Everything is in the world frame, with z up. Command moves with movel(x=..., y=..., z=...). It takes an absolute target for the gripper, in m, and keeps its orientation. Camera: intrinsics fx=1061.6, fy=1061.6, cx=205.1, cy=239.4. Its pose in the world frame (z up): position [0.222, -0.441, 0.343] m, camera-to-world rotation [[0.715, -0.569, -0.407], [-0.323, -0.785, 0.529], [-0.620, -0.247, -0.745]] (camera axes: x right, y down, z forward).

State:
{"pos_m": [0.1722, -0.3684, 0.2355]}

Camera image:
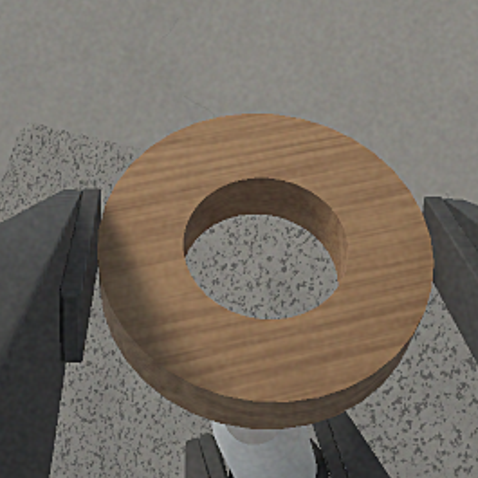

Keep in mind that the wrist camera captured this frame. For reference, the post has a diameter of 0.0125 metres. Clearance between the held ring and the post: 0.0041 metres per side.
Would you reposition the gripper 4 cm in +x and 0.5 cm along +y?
movel(x=0.2122, y=-0.3634, z=0.2355)
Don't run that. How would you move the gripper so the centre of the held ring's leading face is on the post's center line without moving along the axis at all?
movel(x=0.1661, y=-0.3810, z=0.2391)
